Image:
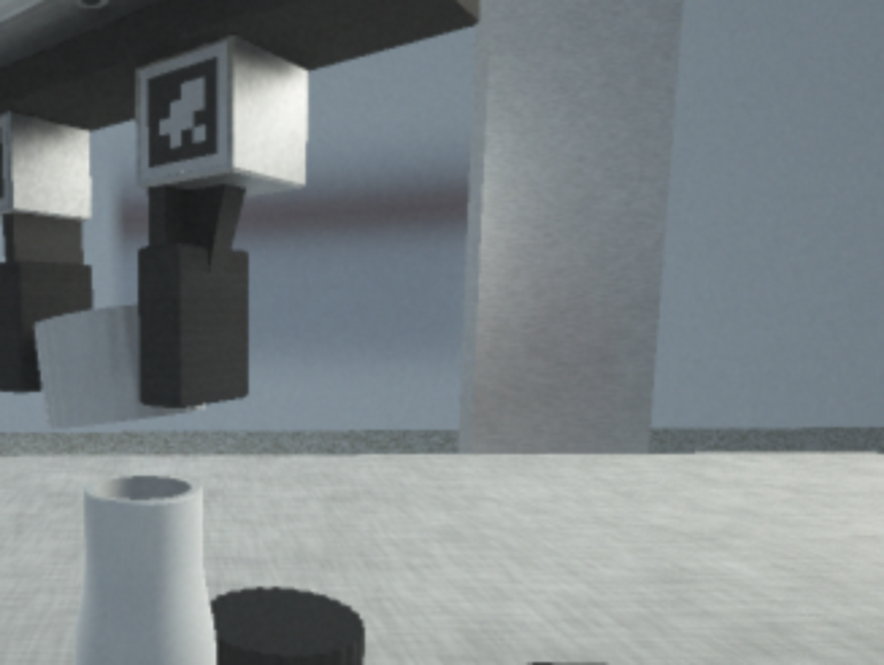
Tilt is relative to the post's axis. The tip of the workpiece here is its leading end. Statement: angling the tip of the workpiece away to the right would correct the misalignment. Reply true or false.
false
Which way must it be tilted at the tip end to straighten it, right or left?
left
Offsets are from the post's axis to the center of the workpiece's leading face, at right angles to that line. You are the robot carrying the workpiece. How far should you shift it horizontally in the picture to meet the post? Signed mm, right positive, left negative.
+2.7 mm
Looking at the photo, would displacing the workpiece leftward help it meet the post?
No
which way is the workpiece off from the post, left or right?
left
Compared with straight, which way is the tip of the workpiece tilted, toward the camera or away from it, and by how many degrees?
Toward the camera, 6.7°
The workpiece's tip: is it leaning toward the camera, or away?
toward
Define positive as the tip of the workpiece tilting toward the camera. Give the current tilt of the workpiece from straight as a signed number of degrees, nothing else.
6.7
